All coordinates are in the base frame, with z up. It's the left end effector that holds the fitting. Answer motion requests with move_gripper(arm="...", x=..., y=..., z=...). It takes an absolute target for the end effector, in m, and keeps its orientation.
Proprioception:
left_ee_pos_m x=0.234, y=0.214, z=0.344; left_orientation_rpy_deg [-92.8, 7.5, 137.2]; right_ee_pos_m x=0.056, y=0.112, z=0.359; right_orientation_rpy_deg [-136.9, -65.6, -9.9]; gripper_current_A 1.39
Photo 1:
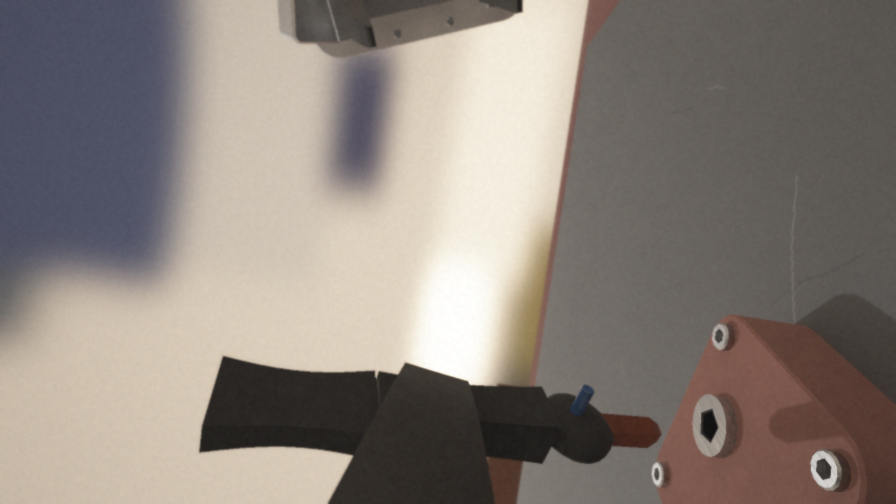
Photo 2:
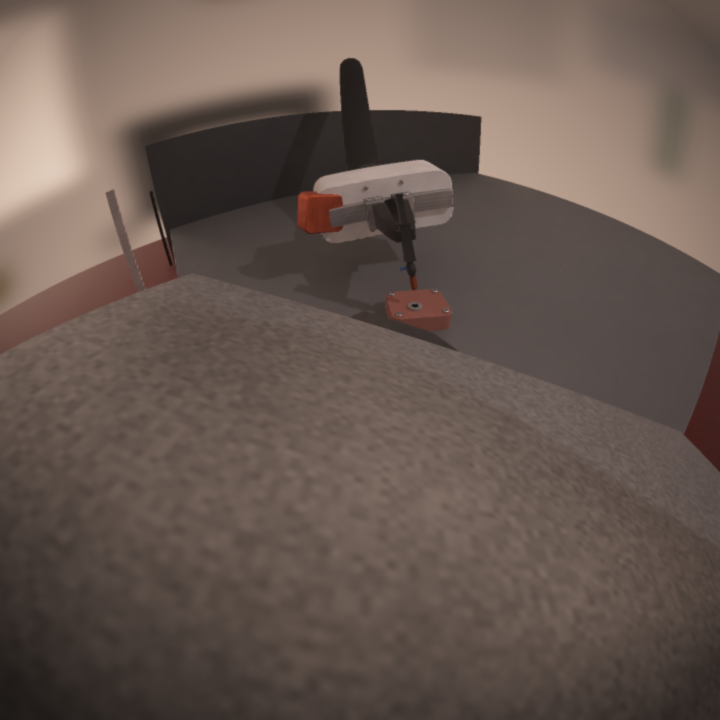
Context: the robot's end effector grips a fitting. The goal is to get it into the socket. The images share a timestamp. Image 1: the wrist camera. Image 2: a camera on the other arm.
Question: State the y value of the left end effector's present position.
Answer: 0.214

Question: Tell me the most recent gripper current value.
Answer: 1.39 A

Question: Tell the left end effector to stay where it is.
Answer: move_gripper(arm="left", x=0.234, y=0.214, z=0.344)
